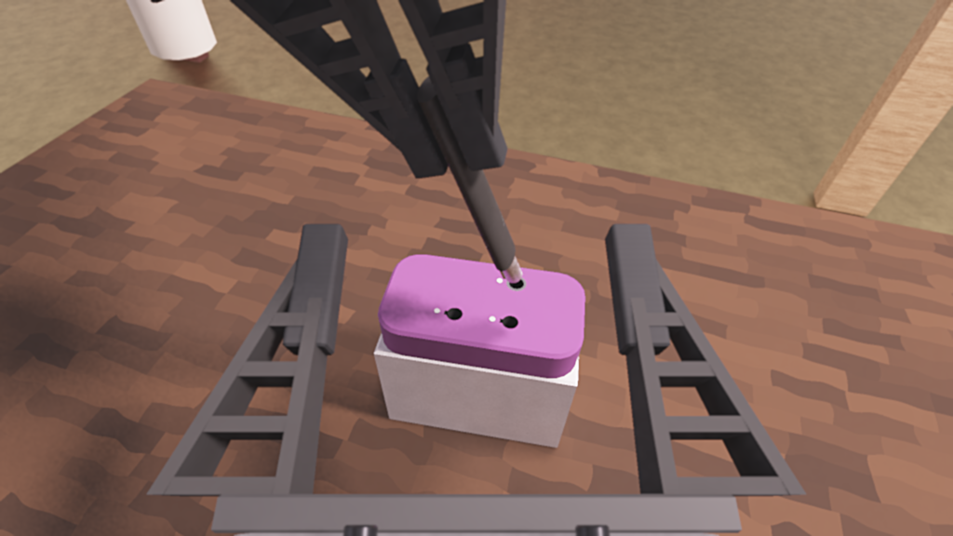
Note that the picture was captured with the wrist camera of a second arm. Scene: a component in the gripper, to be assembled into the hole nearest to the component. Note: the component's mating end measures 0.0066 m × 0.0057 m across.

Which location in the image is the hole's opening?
(510,322)
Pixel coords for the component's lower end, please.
(514,276)
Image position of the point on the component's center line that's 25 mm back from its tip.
(491,224)
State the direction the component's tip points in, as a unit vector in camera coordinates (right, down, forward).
[0.33, 0.63, 0.71]
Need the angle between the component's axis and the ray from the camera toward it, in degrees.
42°
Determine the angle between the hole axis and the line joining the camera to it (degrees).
37°
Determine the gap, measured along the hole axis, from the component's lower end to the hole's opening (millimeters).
28.8 mm
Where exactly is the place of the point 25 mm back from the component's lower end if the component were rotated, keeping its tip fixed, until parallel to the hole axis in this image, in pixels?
(520,220)
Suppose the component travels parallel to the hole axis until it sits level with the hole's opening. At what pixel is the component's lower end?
(508,327)
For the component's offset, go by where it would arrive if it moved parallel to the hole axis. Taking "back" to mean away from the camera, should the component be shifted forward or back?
back
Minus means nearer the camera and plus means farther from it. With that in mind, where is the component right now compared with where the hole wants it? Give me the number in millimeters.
-2.6 mm
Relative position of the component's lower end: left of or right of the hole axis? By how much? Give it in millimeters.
left, 0.3 mm
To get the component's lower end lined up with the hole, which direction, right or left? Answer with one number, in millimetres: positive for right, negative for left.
0.3
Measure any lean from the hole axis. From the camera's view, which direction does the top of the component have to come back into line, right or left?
Right
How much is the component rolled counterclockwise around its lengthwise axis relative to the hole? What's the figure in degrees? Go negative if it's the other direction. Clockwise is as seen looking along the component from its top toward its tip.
2
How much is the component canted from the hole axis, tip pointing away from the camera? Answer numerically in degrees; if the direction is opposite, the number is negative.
4
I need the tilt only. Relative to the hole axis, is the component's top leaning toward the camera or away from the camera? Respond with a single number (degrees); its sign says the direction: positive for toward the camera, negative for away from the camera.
4
